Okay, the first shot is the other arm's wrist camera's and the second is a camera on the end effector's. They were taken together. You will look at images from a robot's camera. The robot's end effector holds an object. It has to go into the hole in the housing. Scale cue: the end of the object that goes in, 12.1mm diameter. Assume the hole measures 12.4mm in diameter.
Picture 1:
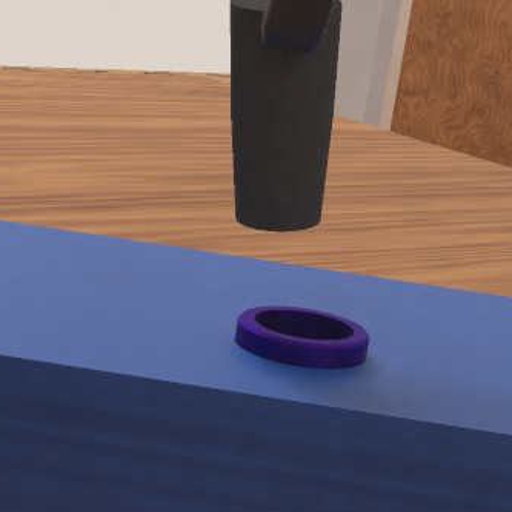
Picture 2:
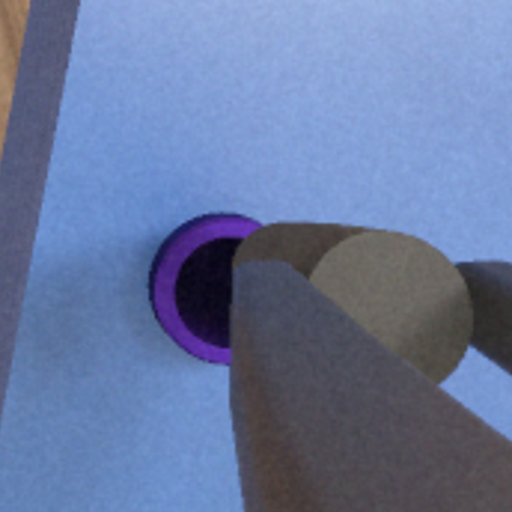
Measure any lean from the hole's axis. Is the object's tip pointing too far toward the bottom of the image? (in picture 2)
Yes

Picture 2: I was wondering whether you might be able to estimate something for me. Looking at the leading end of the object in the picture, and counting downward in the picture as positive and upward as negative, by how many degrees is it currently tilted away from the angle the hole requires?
+7°

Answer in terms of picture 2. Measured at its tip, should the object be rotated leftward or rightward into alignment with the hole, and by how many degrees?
Leftward, 4°

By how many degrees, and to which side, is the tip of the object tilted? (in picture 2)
4° to the right

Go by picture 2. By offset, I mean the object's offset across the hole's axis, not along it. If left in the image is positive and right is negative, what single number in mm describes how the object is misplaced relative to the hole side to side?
-1.0 mm

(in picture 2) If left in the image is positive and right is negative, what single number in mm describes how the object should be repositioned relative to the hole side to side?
+1.0 mm

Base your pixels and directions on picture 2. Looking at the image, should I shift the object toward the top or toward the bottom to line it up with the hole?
Shift it toward the bottom of the image.
